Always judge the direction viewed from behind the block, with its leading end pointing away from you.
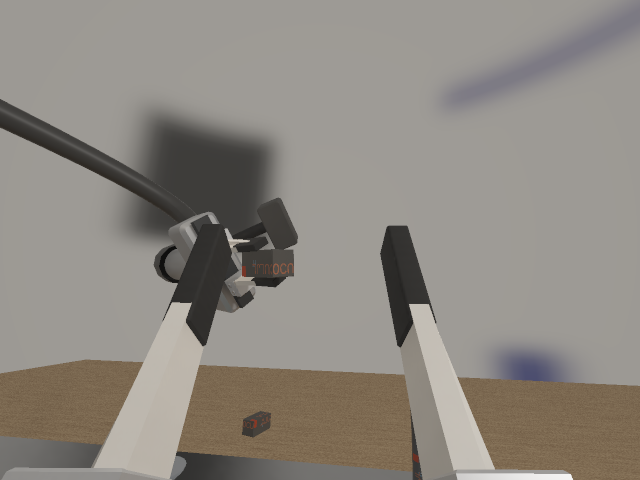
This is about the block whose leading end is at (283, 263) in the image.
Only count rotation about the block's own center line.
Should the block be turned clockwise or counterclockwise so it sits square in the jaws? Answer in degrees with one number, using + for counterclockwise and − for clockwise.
-31
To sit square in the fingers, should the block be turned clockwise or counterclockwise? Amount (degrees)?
Clockwise, 31 deg
